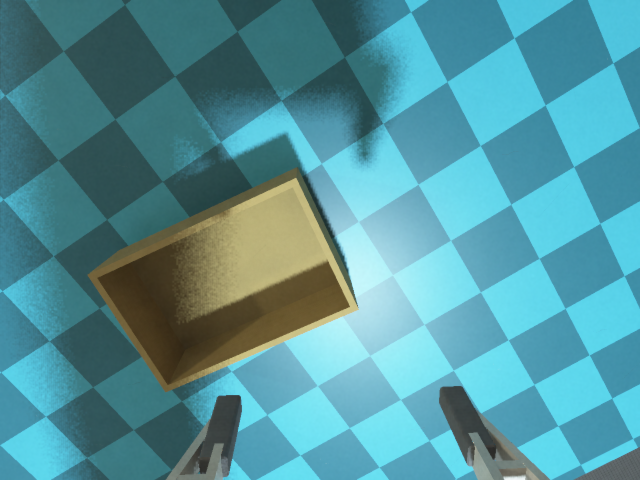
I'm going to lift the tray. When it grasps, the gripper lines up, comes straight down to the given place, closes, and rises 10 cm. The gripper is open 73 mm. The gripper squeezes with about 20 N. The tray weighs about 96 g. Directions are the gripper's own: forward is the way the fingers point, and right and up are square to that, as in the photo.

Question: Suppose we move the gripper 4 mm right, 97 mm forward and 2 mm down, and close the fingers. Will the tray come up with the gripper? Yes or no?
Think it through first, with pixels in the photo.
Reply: Open fingertips: (271, 297) and (397, 293)
Their height above the table: 51 mm
Way in: clear.
Between the pads: nothing. They close 5 mm short of it.
Answer: No

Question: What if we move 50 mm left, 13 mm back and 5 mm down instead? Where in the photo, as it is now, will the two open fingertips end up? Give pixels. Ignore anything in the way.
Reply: (90, 444) and (305, 435)

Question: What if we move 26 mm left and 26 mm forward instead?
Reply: (189, 365) and (361, 358)

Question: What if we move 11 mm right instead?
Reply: (271, 401) and (468, 393)

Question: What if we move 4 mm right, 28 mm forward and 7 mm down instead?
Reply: (260, 374) and (428, 368)

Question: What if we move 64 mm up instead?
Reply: (227, 235) and (449, 228)

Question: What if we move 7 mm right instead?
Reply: (261, 402) and (458, 394)

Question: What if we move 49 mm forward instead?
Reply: (255, 336) and (409, 330)

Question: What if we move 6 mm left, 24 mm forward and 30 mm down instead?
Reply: (240, 425) and (405, 419)
